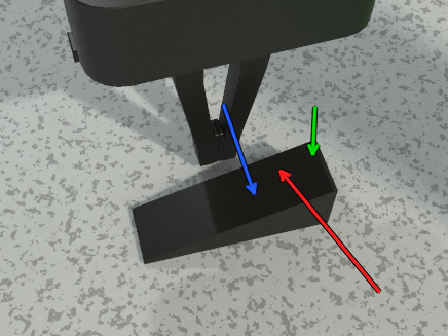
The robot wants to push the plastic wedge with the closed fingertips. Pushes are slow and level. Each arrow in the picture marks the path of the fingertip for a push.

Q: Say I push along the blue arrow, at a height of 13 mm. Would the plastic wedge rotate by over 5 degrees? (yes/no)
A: no
